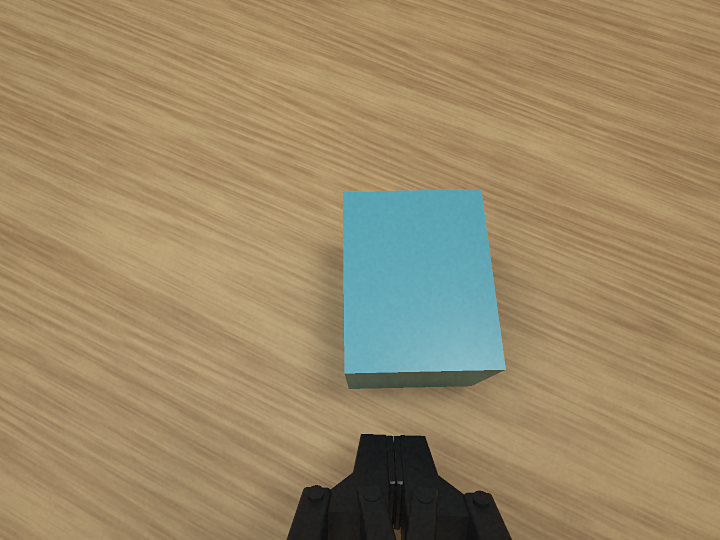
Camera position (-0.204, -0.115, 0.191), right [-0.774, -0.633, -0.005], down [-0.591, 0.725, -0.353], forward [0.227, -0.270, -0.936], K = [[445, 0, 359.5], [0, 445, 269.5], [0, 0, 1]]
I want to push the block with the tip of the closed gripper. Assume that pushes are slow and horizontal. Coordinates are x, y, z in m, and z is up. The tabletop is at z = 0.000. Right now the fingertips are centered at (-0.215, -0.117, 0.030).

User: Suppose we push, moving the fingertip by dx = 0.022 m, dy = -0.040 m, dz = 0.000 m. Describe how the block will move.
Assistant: It slides along with almost no turn.

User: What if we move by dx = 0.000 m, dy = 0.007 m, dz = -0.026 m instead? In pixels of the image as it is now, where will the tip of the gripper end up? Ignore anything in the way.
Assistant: (377, 469)
